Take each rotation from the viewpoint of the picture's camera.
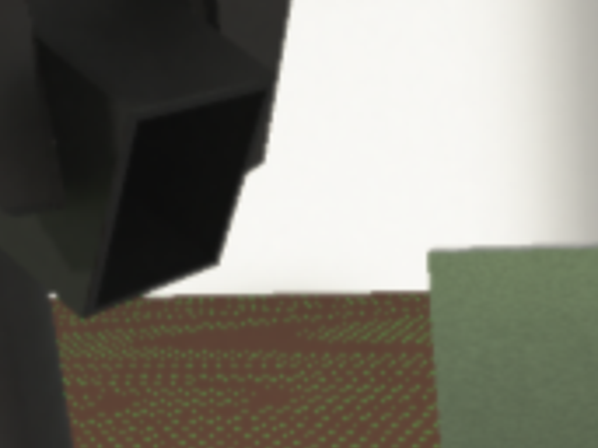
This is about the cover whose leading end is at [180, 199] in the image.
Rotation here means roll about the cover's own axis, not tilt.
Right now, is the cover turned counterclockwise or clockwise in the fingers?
counterclockwise

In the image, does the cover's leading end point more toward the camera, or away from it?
toward
